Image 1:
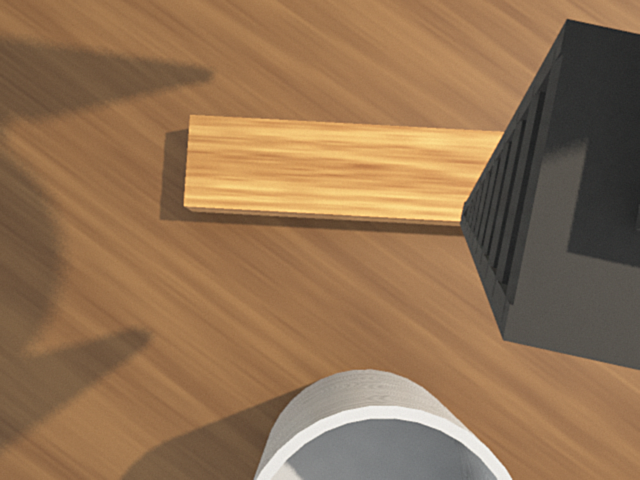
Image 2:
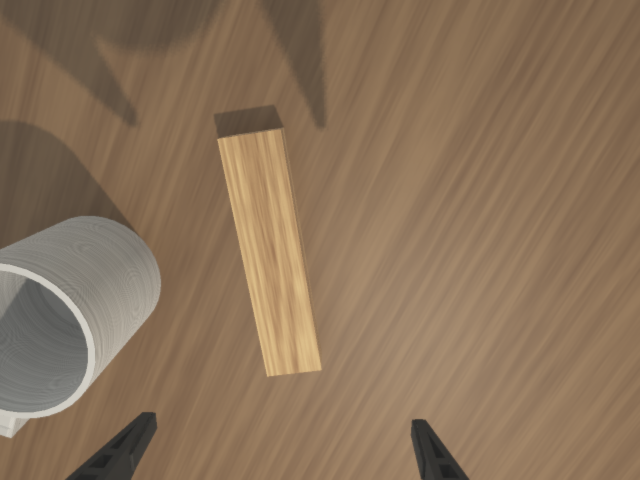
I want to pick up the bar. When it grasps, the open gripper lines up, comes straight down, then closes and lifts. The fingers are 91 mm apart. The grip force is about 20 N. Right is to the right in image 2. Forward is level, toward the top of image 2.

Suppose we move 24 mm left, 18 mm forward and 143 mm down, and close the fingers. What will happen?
It's held firmly, and lifts cleanly.

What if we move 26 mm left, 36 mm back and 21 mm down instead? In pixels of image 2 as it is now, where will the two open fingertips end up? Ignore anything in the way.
(122, 457) and (335, 463)

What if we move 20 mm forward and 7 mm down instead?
(158, 360) and (411, 366)

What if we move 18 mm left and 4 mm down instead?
(112, 412) and (360, 419)

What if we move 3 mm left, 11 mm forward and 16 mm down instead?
(160, 368) and (396, 374)
